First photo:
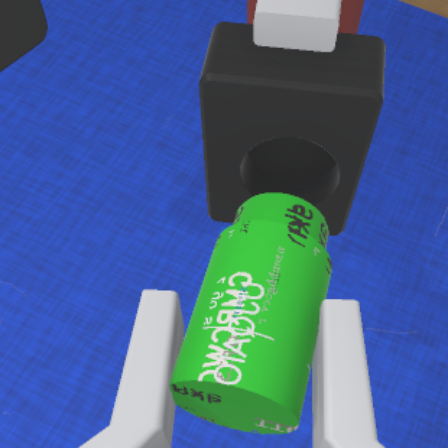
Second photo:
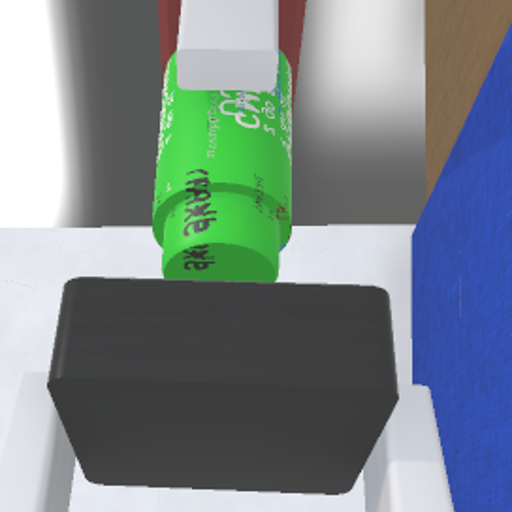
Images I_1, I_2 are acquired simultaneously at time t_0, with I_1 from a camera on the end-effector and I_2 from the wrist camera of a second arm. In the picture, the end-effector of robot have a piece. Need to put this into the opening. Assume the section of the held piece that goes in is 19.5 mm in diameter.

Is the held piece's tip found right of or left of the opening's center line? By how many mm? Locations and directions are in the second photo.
Left, 2.9 mm
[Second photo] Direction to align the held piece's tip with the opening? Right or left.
Right
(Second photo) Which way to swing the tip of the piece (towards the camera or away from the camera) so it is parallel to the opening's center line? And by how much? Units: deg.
Towards, 6°
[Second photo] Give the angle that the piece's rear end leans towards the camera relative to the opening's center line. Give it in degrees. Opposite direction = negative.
6
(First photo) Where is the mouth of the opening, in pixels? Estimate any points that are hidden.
(289, 177)
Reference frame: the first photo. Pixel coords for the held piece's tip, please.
(282, 224)
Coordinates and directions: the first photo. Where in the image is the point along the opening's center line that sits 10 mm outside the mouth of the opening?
(284, 212)
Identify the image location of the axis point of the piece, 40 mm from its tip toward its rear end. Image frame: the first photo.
(233, 402)
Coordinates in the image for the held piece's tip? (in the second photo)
(219, 277)
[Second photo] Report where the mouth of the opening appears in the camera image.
(234, 357)
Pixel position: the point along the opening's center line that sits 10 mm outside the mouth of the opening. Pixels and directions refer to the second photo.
(236, 305)
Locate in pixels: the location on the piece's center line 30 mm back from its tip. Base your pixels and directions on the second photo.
(225, 133)
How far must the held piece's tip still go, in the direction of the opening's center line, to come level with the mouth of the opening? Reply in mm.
15.6 mm
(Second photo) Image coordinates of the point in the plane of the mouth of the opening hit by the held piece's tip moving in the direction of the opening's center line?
(216, 357)
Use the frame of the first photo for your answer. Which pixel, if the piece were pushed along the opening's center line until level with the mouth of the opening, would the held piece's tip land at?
(290, 167)
